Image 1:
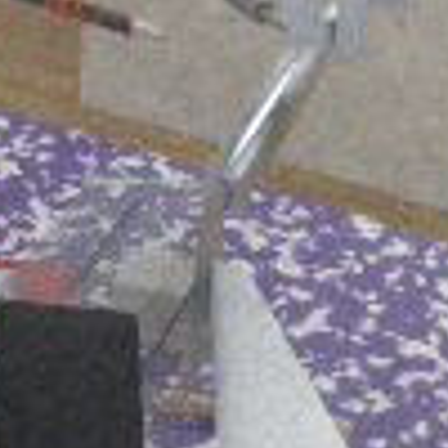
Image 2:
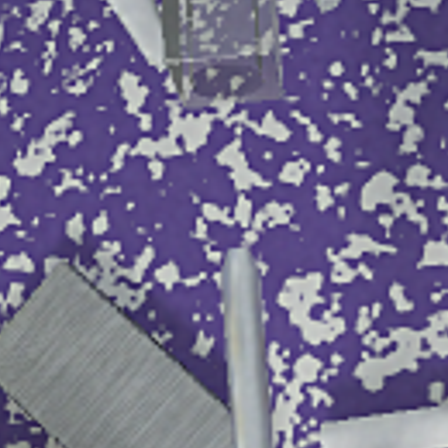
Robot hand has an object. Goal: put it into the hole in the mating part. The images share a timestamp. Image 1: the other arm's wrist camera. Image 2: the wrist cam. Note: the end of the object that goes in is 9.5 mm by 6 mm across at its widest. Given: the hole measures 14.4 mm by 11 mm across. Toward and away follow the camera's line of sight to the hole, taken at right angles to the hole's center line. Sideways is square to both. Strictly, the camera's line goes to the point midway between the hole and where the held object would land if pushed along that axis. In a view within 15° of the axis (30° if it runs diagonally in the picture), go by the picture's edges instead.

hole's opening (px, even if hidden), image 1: [162, 246]
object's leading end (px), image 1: [220, 195]
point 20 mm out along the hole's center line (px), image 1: [203, 186]
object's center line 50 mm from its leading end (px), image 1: [292, 83]
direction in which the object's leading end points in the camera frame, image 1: [-0.25, 0.43, -0.87]
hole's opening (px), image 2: [226, 81]
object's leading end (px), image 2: [239, 252]
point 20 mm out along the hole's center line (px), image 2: [234, 197]
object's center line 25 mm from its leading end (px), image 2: [250, 407]
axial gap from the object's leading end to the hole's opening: 28 mm
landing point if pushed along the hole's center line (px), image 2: [228, 92]
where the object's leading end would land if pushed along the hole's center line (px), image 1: [166, 279]
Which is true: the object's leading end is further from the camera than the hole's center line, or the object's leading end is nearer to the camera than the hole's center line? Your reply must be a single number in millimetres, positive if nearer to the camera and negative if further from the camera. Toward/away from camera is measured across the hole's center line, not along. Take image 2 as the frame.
-5
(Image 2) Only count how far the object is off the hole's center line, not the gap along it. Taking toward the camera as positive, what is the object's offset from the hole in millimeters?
-5 mm
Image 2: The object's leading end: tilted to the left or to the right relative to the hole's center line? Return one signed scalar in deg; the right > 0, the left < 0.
0
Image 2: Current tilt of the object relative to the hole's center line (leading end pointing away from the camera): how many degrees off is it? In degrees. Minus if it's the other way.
0
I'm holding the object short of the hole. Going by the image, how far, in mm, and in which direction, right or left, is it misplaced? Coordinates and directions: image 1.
3 mm, right
